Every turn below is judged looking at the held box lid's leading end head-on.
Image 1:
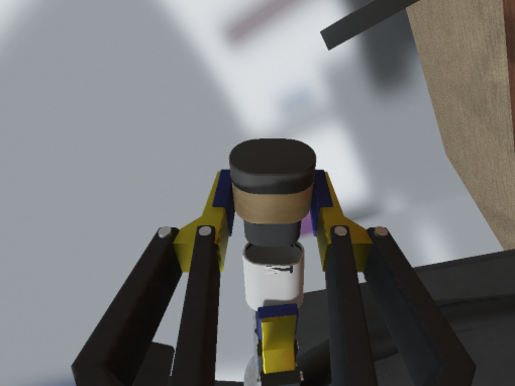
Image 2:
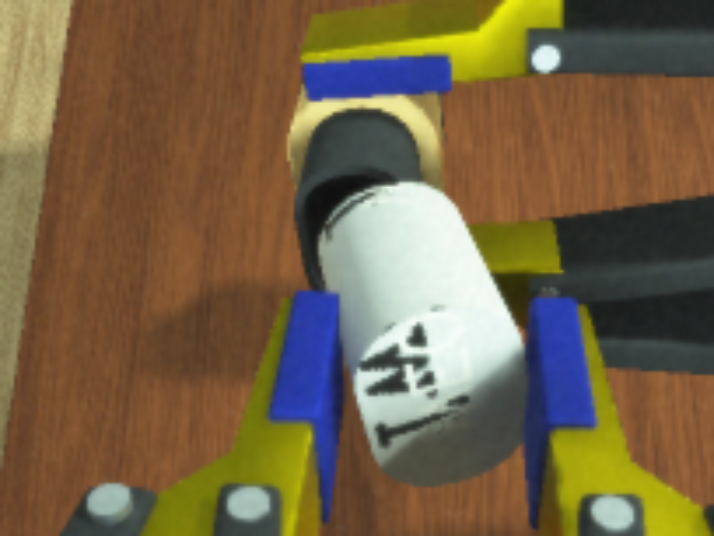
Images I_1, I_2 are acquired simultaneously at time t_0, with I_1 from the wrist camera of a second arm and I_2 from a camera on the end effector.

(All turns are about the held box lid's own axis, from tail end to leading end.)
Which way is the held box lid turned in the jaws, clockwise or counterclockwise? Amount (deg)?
Clockwise, 10 degrees
